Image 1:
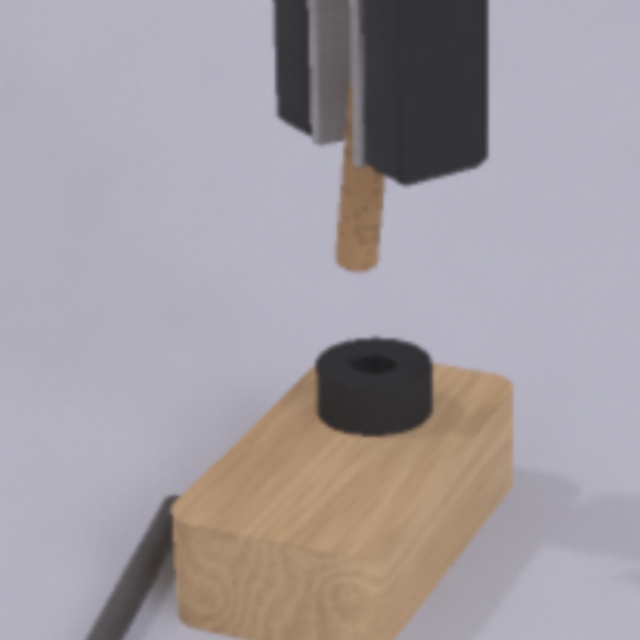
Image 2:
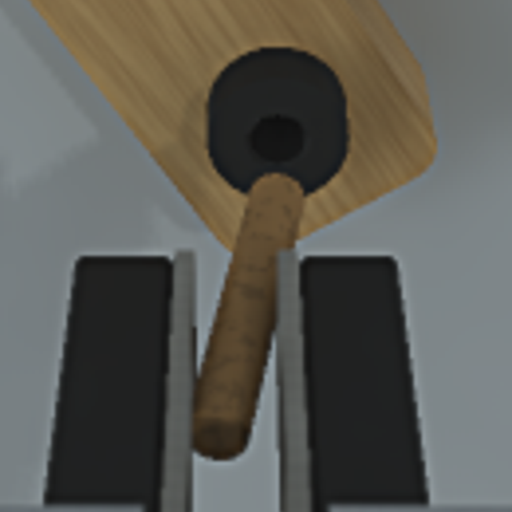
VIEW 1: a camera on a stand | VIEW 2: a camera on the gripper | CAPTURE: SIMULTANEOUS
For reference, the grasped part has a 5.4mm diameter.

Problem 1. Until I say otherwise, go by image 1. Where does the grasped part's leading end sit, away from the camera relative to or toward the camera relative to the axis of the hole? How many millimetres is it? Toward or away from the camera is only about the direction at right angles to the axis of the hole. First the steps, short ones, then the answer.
Image 1: leading end at (356,263), hole at (374,362)
Image 2: leading end at (277,195), hole at (278,141)
Let g be the gap along the axis, d the offset away from image 1's camera, and s the offset to the right in image 1
s ≈ -2.1 mm
In image 1 it looks 12.5 mm out along the axis: 0.9 g + 0.43 d = 12.5
In image 2 it looks -0.2 mm across the axis (right is positive): 0.81 d - 0.59 s = -0.2
Solving: g = 14.7 mm, d = -1.8 mm
So: toward, 1.8 mm
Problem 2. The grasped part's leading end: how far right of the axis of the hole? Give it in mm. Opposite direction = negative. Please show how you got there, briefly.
Leading end at (356,263), hole at (374,362)
Gap along the axis ≈ 14.8 mm
Pushed straight in, it lands at (358,368)
Its miss has a component of 16.1 px left
Scale that way ≈ 7.8 px/mm
Offset = 16.1 / 7.8 = 2.1 mm
So: -2.1
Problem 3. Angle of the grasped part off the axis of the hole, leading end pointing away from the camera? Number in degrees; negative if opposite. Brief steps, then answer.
If it were straight, the grasped part would be seen about 67° from end-on
It's seen about 59° from end-on
Its rear end leans 67 - 59 = 8° toward the camera, so its leading end points away from the camera
So: 8
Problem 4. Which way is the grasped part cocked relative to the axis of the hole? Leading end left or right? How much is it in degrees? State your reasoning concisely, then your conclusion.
Leading end at (356,263)
10 mm back along its center line: (362,194)
If it were straight, that would be at (354,189)
The difference has a component of 7.2 px right
At about 8.11 px/mm, that's 7.2 / 8.11 = 0.9 mm
Its rear end leans asin(0.9 / 10) = 5° that way, so its leading end points left
So: left, 5 degrees
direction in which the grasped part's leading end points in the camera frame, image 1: [-0.11, 0.84, 0.54]
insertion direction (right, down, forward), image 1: [-0.01, 0.90, 0.43]
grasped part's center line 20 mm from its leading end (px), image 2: (246,316)
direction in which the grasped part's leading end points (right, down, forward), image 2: [0.16, -0.57, 0.81]
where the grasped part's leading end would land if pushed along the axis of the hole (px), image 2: (275,118)
